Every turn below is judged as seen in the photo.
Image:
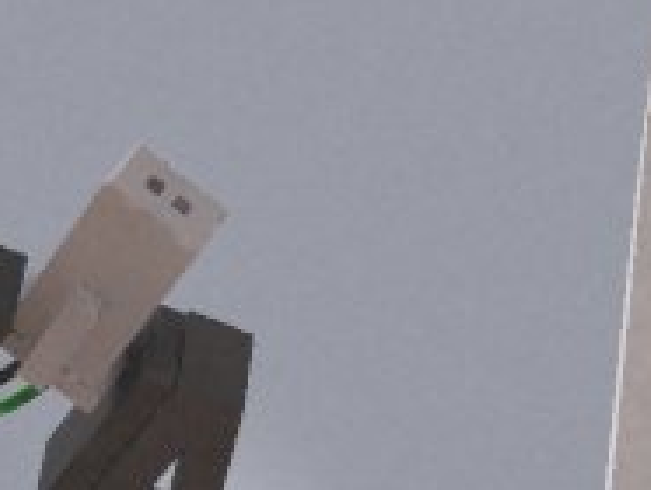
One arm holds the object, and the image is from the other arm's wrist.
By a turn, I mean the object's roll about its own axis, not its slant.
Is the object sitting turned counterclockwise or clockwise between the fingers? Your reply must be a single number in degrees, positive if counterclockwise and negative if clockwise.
-21.6
